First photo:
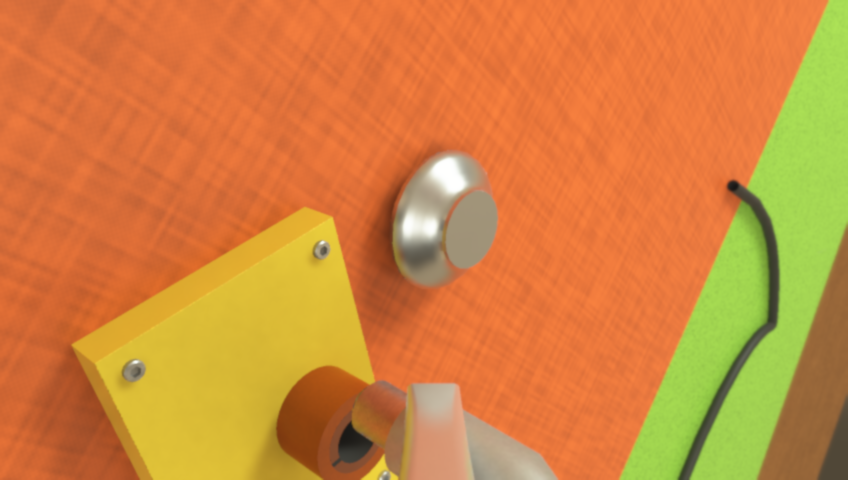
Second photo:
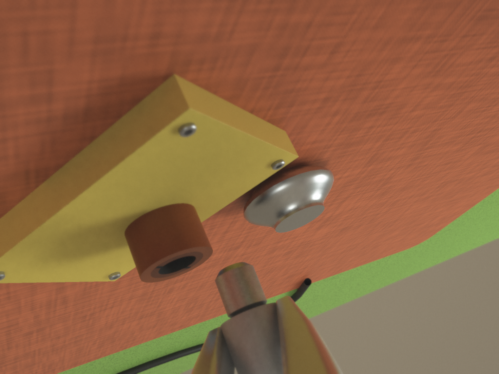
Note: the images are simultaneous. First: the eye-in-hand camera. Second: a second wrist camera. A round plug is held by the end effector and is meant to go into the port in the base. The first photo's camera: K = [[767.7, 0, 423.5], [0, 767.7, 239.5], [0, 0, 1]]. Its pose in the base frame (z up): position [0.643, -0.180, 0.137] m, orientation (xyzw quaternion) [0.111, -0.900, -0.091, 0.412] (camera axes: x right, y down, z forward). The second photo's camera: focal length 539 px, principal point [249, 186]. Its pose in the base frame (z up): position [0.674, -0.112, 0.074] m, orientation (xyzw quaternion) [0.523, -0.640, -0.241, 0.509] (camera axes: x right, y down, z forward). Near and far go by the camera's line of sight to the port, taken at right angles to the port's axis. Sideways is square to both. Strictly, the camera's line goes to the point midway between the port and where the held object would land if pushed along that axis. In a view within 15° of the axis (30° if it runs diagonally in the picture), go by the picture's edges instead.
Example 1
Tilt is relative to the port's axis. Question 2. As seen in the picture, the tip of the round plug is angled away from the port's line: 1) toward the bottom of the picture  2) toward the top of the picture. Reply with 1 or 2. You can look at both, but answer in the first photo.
2
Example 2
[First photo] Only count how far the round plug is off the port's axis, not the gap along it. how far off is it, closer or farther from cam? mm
closer, 17 mm
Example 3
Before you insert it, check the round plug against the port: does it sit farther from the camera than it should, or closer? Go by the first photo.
Closer
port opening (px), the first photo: [358, 438]
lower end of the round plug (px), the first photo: [367, 403]
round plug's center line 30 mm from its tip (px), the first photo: [479, 474]
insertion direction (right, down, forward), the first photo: [-0.72, -0.25, 0.64]
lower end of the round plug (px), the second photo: [232, 268]
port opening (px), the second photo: [177, 265]
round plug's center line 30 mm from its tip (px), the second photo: [271, 372]
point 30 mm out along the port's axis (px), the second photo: [214, 359]
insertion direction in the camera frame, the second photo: [-0.40, -0.84, 0.37]
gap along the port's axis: 10 mm
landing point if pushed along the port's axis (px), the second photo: [218, 235]
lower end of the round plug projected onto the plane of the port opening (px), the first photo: [334, 383]
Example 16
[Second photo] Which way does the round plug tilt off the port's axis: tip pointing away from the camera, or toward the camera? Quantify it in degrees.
toward, 1°
